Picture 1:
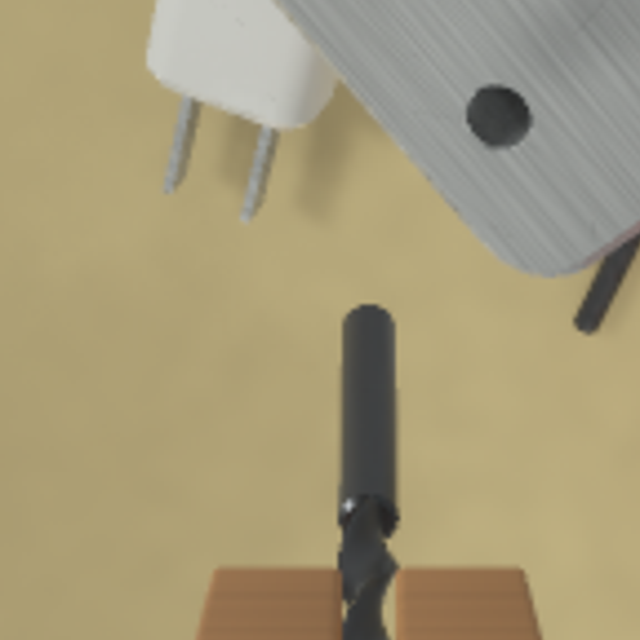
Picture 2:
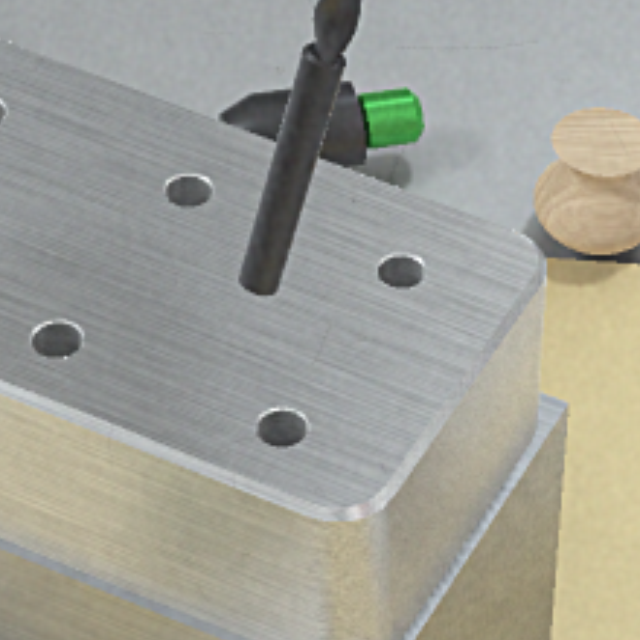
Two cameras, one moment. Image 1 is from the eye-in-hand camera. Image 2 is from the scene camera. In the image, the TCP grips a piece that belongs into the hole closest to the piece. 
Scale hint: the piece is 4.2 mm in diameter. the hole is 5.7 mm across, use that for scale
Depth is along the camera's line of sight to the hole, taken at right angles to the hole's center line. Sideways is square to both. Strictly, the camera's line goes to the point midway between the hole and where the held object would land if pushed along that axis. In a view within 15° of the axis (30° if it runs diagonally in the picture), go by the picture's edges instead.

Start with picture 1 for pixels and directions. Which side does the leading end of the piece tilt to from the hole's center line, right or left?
Left
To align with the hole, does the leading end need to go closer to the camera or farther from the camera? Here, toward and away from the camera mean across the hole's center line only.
Closer
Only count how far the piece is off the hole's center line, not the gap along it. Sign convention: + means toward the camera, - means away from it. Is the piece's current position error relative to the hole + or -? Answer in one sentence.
The error is -.
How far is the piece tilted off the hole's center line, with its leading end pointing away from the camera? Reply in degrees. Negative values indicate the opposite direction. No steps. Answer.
9
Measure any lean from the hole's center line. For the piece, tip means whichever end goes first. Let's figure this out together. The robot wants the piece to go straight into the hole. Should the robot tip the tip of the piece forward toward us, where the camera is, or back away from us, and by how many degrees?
Forward toward us, 9 degrees.
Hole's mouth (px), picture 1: (497, 118)
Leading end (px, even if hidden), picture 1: (368, 326)
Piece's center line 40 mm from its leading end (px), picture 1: (368, 615)
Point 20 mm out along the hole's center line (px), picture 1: (433, 221)
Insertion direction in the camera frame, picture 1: [0.29, -0.60, 0.74]
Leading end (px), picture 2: (257, 285)
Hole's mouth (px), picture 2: (282, 427)
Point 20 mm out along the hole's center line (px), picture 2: (272, 301)
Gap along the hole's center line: 28.2 mm
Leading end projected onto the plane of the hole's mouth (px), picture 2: (272, 466)
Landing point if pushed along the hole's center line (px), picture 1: (463, 173)
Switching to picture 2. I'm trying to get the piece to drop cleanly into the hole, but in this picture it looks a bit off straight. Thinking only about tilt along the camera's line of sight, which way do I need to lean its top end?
Toward the camera
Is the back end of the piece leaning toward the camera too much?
No
